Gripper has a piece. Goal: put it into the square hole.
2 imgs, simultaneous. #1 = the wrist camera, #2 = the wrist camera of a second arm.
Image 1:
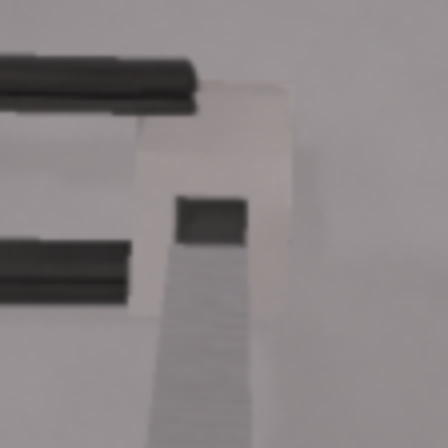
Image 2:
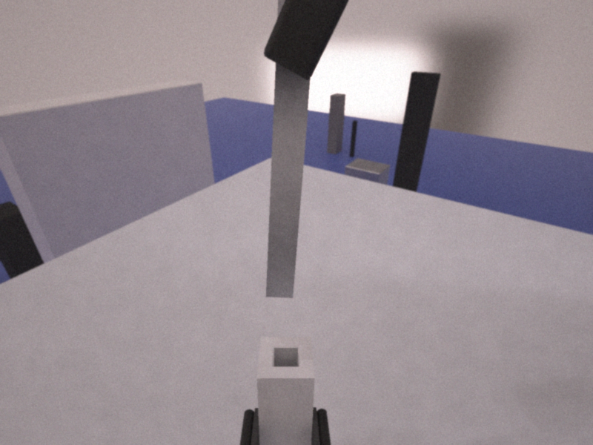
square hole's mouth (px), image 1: (210, 235)
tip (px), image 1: (206, 286)
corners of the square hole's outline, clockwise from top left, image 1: (176, 197), (248, 200), (245, 274), (172, 272)
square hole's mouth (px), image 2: (286, 356)
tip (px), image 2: (279, 289)
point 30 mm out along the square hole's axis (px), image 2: (286, 276)
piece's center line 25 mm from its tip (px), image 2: (284, 209)
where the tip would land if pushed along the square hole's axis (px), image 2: (279, 356)
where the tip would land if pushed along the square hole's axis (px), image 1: (210, 217)
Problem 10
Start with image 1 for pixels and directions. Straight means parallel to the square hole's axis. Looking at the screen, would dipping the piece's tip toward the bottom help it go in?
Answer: Yes
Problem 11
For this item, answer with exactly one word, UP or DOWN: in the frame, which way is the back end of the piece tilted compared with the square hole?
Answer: DOWN
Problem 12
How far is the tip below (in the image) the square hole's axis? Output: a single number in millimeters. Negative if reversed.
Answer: -2
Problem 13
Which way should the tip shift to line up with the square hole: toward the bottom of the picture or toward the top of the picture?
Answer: down
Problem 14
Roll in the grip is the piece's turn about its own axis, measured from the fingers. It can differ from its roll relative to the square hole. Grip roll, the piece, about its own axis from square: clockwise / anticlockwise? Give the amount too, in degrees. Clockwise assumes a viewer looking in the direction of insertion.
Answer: 0.0 degrees
